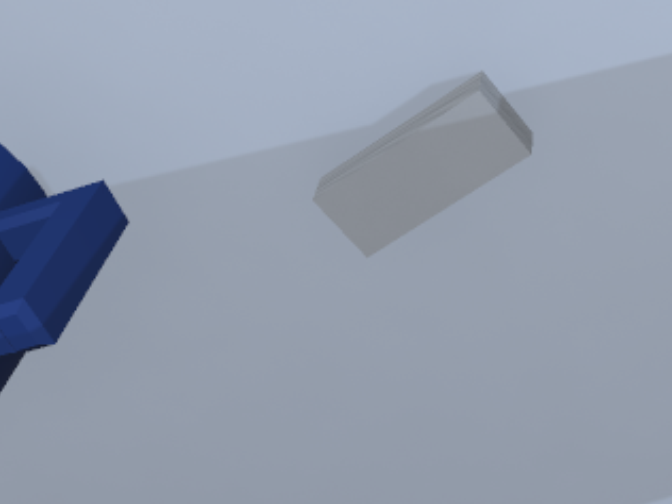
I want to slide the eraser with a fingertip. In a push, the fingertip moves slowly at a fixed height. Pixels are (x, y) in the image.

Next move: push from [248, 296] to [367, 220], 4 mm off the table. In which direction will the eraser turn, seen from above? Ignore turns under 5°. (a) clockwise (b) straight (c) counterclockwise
b
